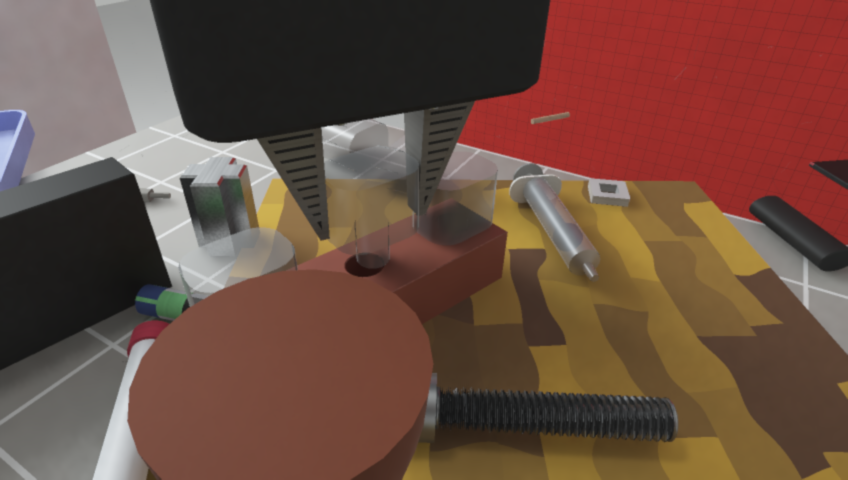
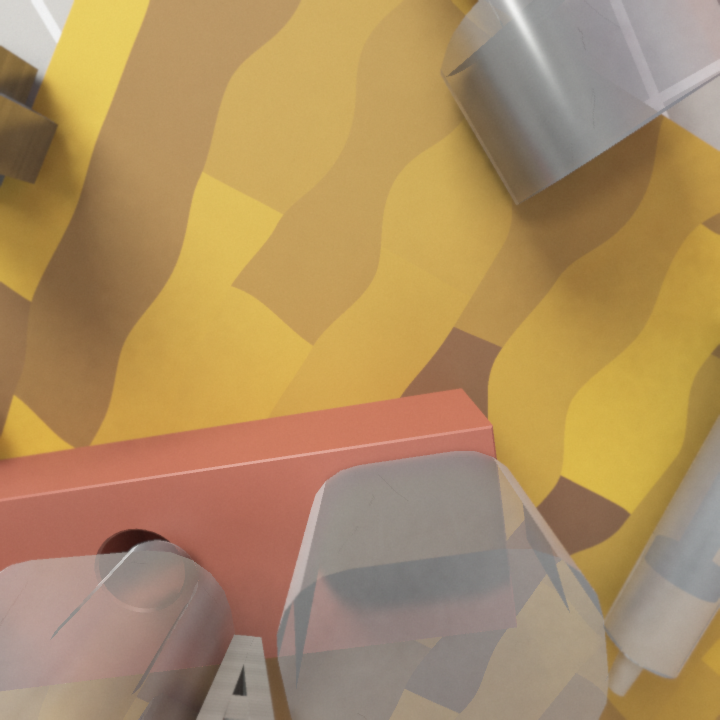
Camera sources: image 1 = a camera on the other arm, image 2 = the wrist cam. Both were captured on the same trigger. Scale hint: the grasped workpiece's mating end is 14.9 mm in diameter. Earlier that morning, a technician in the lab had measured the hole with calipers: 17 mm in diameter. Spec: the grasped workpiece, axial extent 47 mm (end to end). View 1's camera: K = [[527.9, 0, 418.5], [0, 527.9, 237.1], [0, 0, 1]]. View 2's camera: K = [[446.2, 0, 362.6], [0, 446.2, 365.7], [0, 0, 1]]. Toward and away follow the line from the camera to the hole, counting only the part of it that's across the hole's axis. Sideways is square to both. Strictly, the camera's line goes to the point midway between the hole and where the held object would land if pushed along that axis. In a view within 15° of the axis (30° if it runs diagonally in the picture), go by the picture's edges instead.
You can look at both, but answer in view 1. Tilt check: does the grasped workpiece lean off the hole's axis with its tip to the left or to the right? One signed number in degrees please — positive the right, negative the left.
0
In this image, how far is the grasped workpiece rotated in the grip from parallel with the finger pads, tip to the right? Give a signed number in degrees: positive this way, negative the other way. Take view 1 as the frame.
0
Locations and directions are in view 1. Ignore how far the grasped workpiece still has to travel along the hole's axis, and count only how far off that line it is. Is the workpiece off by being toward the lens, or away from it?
Away from the lens, 2 mm.
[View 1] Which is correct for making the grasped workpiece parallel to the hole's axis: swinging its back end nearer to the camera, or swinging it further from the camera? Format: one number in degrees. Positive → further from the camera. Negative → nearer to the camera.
0
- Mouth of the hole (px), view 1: [364, 264]
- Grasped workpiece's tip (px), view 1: [373, 258]
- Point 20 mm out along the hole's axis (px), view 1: [362, 227]
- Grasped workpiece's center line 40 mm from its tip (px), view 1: [369, 181]
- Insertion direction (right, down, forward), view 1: [-0.01, 0.82, 0.58]
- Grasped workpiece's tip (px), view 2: [161, 574]
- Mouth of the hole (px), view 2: [140, 571]
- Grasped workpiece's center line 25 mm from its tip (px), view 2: [73, 692]
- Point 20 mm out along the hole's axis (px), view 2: [71, 655]
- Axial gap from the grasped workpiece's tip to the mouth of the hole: 0.001 m
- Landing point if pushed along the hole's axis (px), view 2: [164, 570]
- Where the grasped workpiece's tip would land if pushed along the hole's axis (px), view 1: [373, 261]
